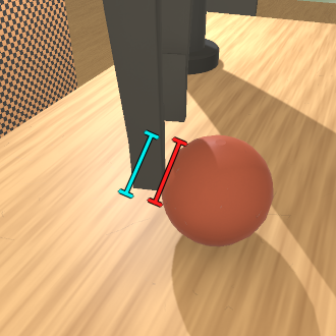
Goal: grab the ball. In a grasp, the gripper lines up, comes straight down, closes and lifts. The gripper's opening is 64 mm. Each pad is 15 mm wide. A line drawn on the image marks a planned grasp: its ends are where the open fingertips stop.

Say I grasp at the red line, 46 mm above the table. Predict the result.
It slips out as the fingers close.
